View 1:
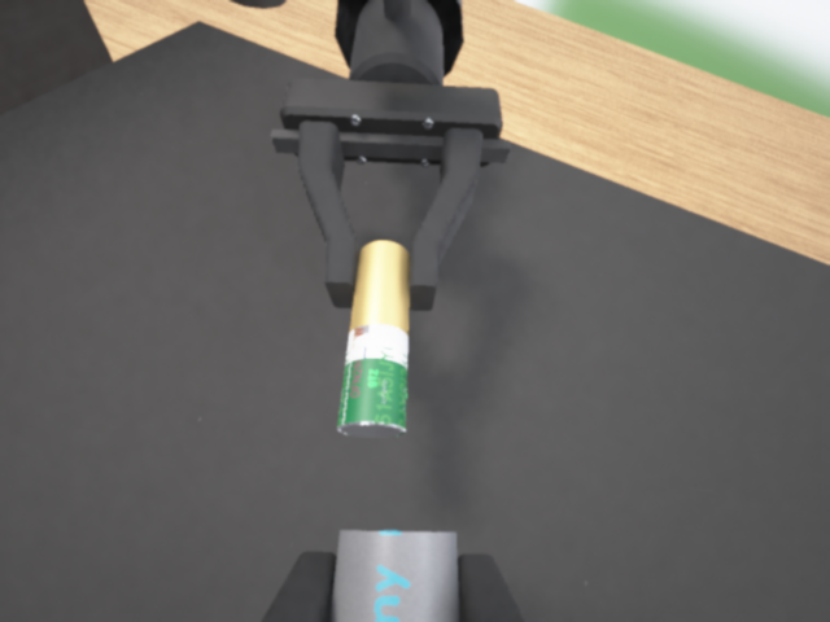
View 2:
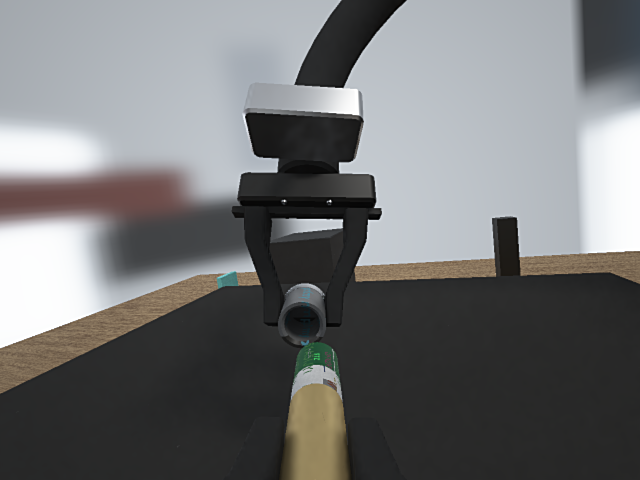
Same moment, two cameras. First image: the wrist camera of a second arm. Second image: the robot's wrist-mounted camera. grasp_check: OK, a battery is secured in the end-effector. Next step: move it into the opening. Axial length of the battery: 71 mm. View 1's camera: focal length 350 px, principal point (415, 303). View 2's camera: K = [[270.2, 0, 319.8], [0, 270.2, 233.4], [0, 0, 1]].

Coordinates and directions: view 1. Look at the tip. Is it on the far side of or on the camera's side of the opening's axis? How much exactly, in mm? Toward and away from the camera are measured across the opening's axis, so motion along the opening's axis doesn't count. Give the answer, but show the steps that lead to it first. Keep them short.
View 1: tip at (371, 431), opening at (398, 531)
View 2: tip at (317, 361), opening at (302, 325)
Let g be the gap along the axis, d the offset away from view 1's camera, and s the offset to the right in view 1
s ≈ -9.1 mm
In view 1 it looks 25.8 mm out along the axis: 1.0 g + 0.01 d = 25.8
In view 2 it looks 16.3 mm out along the axis: 0.42 g + 0.89 d + 0.16 s = 16.3
Solving: g = 25.7 mm, d = 7.8 mm
So: 7.8 mm to the far side
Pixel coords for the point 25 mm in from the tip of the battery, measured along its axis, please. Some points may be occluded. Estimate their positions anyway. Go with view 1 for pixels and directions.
(377, 357)
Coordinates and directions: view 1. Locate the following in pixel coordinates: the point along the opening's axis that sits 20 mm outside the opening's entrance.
(401, 447)
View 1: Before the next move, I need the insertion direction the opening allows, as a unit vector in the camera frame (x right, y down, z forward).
[-0.01, 0.84, -0.54]
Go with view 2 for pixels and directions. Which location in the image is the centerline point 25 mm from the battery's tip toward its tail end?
(316, 395)
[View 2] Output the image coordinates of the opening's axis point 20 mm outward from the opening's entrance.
(299, 341)
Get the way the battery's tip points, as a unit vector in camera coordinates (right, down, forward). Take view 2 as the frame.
[0.00, -0.10, 0.99]
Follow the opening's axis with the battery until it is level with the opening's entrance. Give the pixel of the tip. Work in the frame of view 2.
(317, 337)
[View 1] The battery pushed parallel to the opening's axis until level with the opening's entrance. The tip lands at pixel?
(363, 530)
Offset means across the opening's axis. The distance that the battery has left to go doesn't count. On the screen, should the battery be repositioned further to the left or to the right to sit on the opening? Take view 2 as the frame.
It should be repositioned further to the left.
